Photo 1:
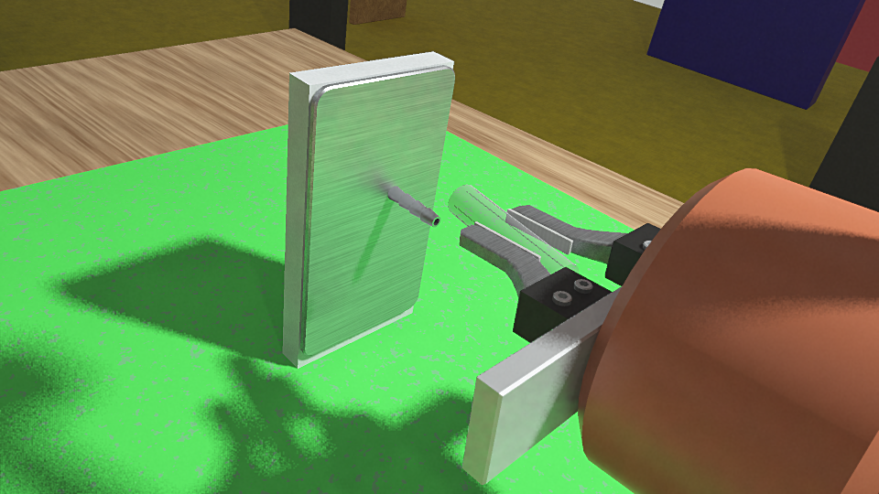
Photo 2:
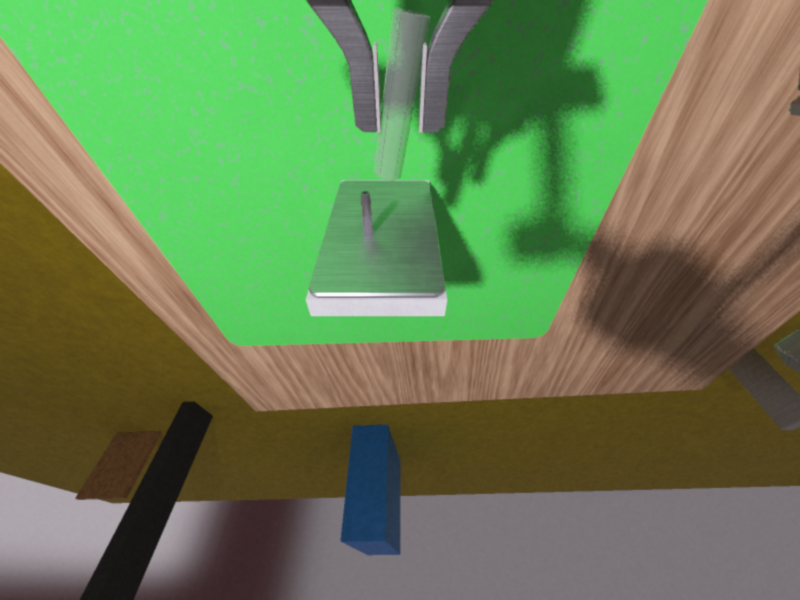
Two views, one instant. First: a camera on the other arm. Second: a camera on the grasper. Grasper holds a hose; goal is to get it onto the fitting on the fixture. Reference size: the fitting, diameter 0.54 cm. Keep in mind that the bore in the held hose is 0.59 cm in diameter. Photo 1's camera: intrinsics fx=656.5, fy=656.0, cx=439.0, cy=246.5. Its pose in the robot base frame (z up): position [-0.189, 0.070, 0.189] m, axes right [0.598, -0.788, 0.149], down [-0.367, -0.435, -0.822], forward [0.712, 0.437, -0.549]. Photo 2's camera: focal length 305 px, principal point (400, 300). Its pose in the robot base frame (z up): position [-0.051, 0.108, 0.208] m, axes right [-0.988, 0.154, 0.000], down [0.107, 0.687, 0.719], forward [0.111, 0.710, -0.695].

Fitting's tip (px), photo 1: (436, 221)
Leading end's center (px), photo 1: (461, 199)
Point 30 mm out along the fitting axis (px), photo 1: (500, 265)
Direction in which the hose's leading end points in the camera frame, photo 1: [-0.55, -0.51, 0.66]
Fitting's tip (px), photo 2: (365, 192)
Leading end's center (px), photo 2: (387, 174)
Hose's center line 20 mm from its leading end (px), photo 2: (396, 115)
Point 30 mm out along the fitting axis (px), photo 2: (358, 122)
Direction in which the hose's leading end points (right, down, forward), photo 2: [-0.17, 0.67, 0.72]
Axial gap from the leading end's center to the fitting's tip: 18.6 mm
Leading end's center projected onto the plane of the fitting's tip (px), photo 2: (388, 217)
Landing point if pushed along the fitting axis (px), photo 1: (419, 173)
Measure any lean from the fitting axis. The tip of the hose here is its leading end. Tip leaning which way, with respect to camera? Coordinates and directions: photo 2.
Away from the camera.
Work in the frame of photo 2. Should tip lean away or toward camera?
toward
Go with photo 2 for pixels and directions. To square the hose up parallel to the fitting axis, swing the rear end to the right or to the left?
Left
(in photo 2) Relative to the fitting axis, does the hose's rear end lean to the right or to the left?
Right
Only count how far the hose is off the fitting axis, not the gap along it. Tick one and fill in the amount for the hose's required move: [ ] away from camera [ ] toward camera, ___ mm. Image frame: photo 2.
Away from camera, 23.1 mm
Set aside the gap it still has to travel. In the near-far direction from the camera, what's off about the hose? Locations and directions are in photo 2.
It's too near the camera.
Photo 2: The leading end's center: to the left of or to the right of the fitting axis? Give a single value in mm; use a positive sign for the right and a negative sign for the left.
10.0
